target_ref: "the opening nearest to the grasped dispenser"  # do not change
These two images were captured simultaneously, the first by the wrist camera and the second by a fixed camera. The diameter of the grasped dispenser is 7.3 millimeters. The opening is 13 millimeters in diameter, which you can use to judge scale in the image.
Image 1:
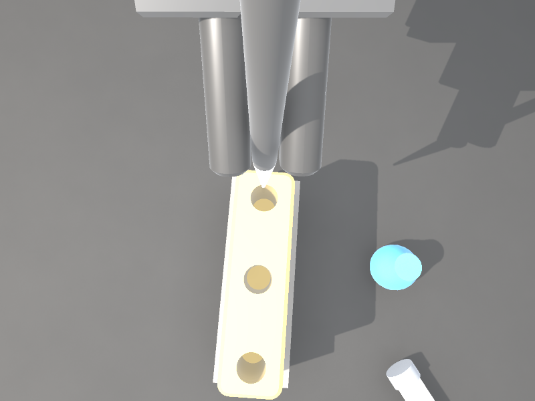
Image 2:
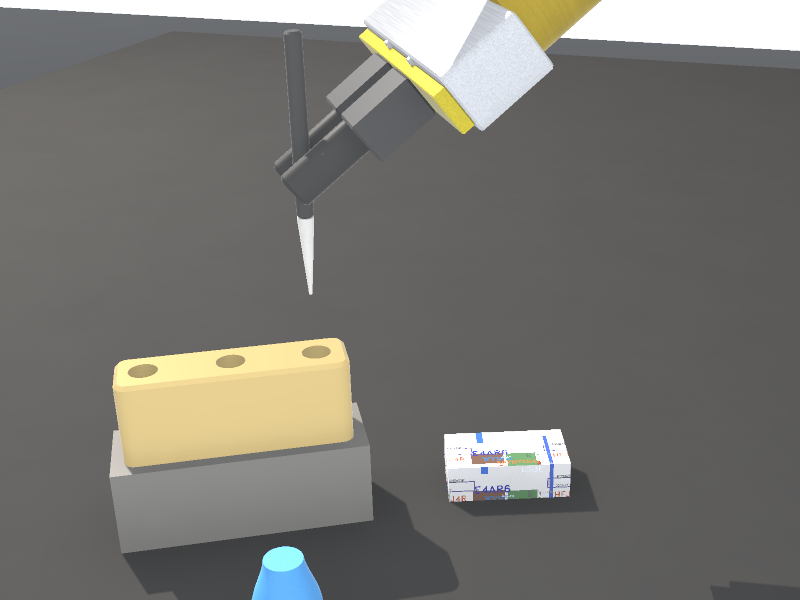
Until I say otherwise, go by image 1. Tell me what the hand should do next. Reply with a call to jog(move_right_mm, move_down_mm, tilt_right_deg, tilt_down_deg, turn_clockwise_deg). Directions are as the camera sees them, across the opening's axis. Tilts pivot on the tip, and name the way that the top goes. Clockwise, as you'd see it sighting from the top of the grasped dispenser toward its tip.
jog(0.4, -0.6, 0, 0, 0)
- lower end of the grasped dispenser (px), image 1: (263,185)
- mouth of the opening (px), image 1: (264,197)
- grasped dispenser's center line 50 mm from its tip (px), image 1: (265,144)
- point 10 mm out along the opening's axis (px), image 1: (264,193)
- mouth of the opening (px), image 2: (316,352)
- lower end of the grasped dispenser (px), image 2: (310,293)
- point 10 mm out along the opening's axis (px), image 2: (314,331)
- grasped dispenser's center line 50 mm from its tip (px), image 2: (303,183)
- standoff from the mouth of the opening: 28.2 mm
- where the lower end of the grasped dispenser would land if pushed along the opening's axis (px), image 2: (314,351)
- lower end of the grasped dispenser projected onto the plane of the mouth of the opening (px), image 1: (263,199)
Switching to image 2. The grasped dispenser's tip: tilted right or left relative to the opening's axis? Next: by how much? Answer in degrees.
right, 0.1°
